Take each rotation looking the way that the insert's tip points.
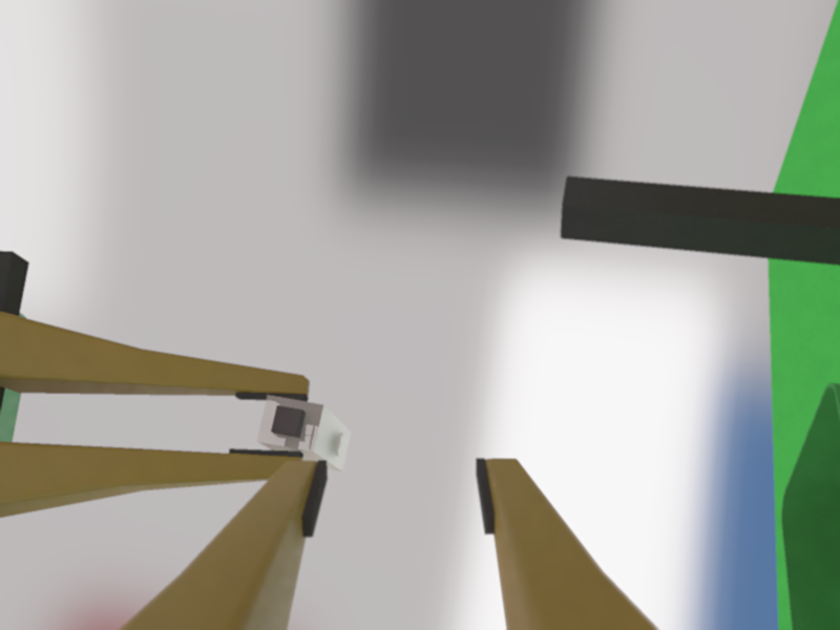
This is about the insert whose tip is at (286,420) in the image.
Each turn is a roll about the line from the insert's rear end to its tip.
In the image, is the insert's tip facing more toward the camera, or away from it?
Toward
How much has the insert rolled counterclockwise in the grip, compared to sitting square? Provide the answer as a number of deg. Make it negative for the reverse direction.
+8
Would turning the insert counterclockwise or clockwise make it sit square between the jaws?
Clockwise
